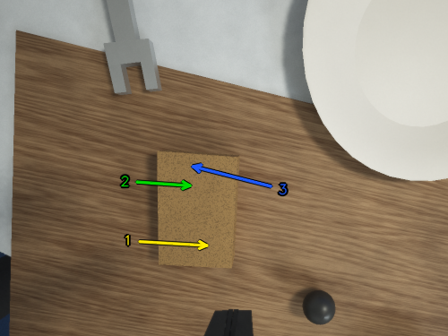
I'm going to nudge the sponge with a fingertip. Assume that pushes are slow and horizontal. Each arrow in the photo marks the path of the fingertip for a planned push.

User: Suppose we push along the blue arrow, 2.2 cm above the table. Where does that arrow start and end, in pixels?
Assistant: From (270, 186) to (193, 166)

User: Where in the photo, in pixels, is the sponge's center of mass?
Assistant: (199, 208)

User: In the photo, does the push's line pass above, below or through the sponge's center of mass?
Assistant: Above it

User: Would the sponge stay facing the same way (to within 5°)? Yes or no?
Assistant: No
